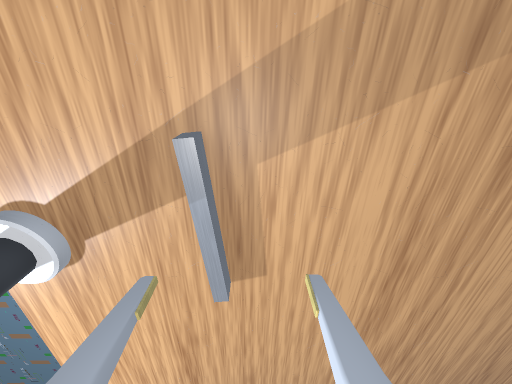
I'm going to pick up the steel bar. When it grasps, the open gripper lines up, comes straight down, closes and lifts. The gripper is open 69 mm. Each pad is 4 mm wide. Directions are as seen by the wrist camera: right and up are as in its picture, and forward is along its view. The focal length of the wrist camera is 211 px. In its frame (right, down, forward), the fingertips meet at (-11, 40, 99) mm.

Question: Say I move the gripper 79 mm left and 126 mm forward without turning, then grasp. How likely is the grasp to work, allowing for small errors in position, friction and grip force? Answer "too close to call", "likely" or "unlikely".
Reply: unlikely

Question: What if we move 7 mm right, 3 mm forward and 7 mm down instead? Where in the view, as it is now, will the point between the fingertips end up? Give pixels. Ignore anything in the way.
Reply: (248, 289)

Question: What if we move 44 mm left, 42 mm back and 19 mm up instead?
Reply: (52, 269)

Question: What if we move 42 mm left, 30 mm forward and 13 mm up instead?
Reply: (168, 236)

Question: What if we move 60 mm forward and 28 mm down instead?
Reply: (241, 283)

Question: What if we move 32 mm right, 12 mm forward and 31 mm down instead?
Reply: (295, 327)

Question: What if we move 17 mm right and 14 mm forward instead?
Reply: (265, 267)

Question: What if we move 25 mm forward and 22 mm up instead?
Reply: (236, 223)

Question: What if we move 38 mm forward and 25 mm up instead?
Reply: (238, 215)
